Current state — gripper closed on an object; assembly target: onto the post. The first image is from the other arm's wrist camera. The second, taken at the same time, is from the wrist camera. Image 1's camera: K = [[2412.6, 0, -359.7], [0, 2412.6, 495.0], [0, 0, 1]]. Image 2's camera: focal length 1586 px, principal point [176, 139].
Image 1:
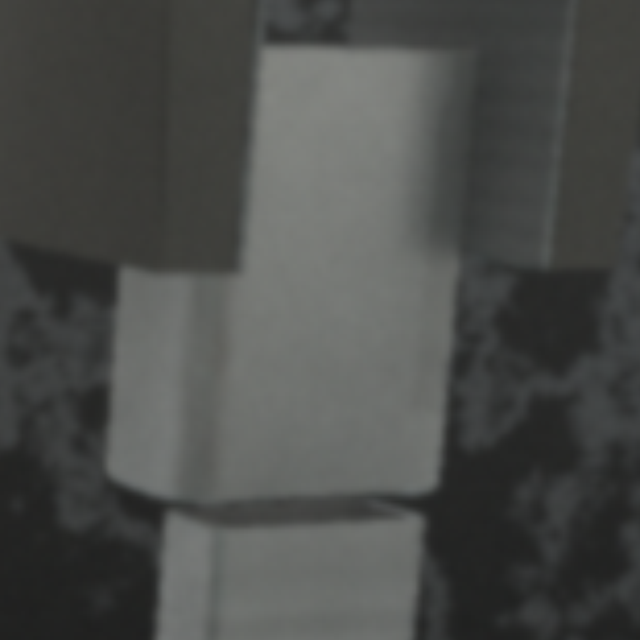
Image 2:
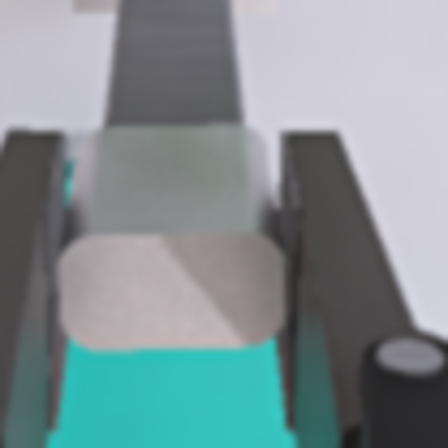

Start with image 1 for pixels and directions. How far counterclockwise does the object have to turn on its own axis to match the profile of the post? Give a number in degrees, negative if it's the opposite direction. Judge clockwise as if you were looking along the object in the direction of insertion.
-2
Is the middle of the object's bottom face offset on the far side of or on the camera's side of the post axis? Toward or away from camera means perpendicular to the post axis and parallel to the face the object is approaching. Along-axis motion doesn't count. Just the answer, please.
far side
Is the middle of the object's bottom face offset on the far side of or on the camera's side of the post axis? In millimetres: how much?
far side, 2.3 mm
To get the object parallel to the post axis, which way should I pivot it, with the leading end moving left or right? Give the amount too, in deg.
0°
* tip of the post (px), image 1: [295, 514]
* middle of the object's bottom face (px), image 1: [271, 480]
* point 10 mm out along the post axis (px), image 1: [307, 367]
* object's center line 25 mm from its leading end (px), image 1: [301, 111]
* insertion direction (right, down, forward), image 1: [-0.03, 0.98, 0.21]
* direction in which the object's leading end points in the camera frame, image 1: [-0.03, 0.98, 0.21]
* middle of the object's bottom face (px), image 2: [172, 175]
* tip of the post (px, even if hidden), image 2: [174, 193]
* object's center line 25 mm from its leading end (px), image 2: [172, 272]
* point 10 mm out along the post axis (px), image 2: [174, 229]
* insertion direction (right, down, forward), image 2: [0.00, -0.36, 0.93]
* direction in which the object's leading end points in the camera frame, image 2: [0.00, -0.36, 0.93]
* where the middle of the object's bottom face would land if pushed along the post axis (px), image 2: [172, 169]
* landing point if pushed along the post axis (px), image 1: [269, 505]
